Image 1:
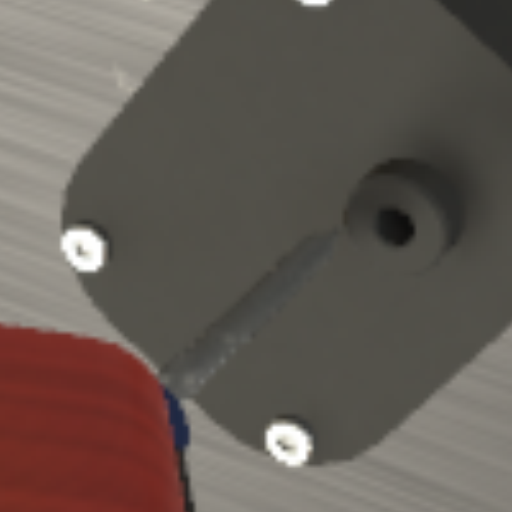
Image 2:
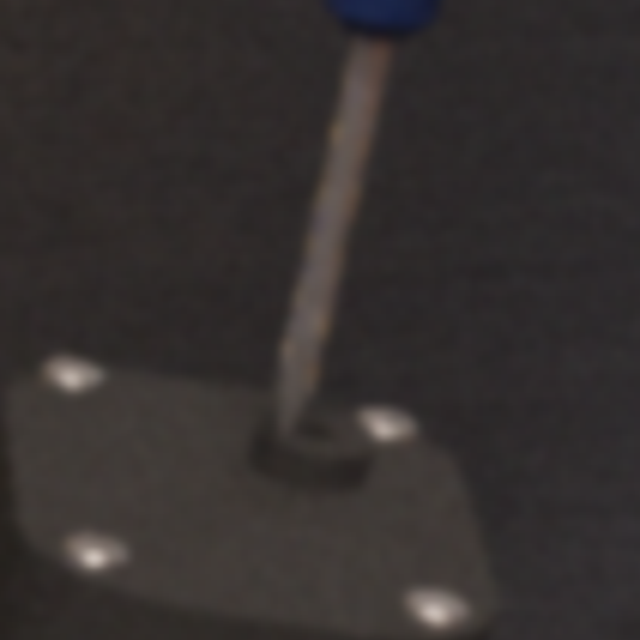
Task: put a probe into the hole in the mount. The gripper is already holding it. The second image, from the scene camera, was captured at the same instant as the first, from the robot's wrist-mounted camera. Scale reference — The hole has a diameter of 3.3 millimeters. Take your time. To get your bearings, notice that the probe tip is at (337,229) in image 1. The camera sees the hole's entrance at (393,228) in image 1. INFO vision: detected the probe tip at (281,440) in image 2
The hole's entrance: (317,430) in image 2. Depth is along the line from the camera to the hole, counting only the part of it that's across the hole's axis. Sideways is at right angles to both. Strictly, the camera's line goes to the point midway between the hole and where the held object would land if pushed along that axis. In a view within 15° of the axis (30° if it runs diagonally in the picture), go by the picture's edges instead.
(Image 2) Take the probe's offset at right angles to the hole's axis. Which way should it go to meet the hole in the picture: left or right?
Right

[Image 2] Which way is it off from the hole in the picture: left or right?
Left

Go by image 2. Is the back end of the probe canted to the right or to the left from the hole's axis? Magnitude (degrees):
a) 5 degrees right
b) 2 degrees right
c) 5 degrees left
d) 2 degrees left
d

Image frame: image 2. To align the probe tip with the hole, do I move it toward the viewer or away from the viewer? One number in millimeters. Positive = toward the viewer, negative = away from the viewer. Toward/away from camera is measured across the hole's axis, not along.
-4.3

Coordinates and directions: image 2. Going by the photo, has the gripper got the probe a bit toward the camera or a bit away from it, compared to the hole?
A bit toward the camera, 4.3 mm.

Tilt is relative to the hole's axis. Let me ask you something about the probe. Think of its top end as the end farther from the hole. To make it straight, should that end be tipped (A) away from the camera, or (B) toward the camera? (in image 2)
B

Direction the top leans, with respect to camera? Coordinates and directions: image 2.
Away from the camera.
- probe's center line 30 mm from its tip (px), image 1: (171,387)
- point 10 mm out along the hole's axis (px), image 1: (342,284)
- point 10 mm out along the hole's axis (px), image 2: (349,317)
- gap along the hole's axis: 0.2 mm
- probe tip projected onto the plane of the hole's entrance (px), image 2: (281,442)
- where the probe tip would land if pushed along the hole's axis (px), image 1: (338,228)
